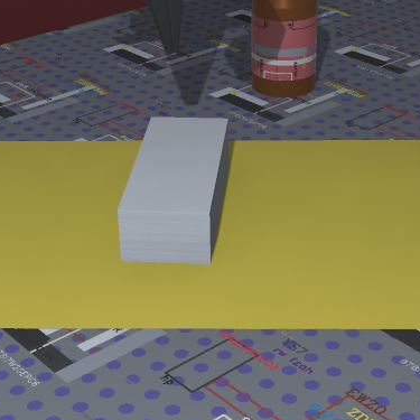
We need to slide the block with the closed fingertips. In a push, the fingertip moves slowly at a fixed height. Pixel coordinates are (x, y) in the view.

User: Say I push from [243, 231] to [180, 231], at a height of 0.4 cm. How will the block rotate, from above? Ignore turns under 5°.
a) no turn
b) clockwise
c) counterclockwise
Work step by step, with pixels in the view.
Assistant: In the view, it goes mostly left.
The center of mass is at [178, 184]. Projected to the push's height, it's at [179, 202].
The push's line passes below the center of mass.
Pushing left, below the center of mass, turns it clockwise.
Answer: b
